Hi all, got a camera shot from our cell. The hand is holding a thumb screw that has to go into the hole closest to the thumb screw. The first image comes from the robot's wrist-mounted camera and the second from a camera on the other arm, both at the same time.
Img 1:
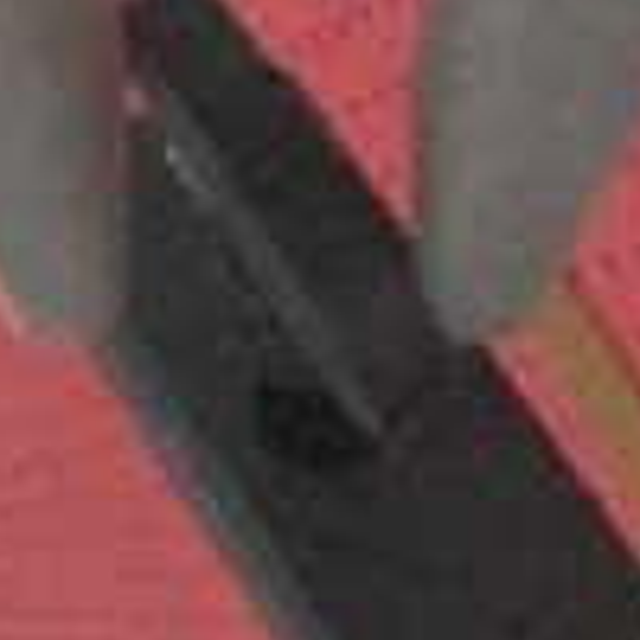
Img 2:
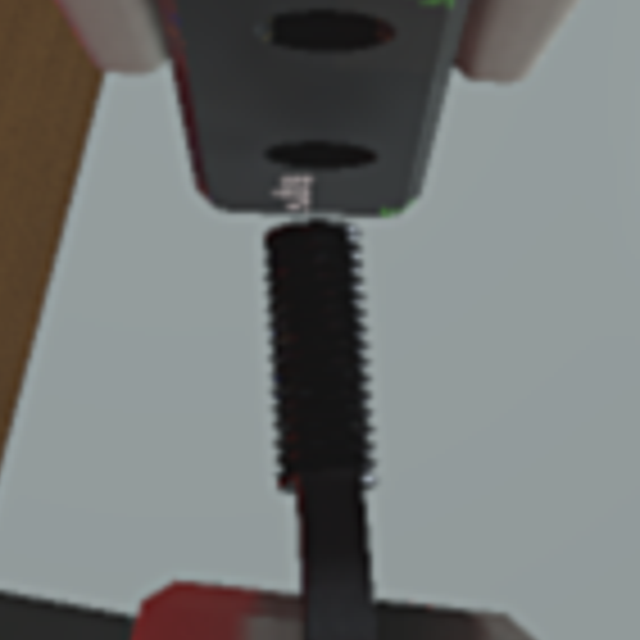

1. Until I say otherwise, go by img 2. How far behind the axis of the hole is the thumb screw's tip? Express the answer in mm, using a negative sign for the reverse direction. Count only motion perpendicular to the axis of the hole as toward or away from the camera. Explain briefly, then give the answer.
Img 2: tip at (311, 231), hole at (320, 155)
Img 1: tip at (301, 325), hole at (324, 403)
Let g be the gap along the axis, d the offset away from img 2's camera, and s the offset to the right in img 2
s ≈ -0.6 mm
In img 2 it looks 6.0 mm out along the axis: 0.97 g + 0.24 d = 6.0
In img 1 it looks 4.6 mm out along the axis: 0.3 g + 0.81 d - 0.51 s = 4.6
Solving: g = 5.4 mm, d = 3.3 mm
So: +3.3
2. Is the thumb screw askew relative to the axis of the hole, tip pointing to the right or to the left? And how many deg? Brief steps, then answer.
Tip at (311, 231)
20 mm back along its center line: (327, 490)
If it were straight, that would be at (306, 493)
The difference has a component of 21.4 px to the right
At about 13.34 px/mm, that's 21.4 / 13.34 = 1.6 mm
Its back end leans asin(1.6 / 20) = 5° that way, so its tip points to the left
So: 5 deg left
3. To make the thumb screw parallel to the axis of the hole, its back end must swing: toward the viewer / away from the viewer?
away
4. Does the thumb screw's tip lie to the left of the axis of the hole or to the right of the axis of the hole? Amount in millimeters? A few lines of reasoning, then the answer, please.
Tip at (311, 231), hole at (320, 155)
Gap along the axis ≈ 5.3 mm
Pushed straight in, it lands at (312, 166)
Its miss has a component of 7.3 px to the left
Scale that way ≈ 12.74 px/mm
Offset = 7.3 / 12.74 = 0.6 mm
So: 0.6 mm left
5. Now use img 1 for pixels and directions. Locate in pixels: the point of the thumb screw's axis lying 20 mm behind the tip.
(285, 240)
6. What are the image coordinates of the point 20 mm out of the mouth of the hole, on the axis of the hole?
(322, 292)
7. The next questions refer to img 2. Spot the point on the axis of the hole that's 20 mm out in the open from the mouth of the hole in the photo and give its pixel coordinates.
(315, 416)
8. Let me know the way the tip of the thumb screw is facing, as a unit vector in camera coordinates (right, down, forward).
[-0.04, -0.92, 0.40]
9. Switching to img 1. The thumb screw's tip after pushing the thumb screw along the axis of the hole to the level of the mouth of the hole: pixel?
(302, 353)
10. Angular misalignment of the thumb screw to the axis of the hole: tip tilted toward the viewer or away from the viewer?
away
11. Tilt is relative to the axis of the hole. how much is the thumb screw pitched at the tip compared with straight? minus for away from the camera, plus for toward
-6°
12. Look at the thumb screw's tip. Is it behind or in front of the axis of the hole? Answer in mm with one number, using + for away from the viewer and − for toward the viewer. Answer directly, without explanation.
+3.2
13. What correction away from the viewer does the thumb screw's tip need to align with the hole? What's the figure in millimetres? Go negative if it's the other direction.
-3.2
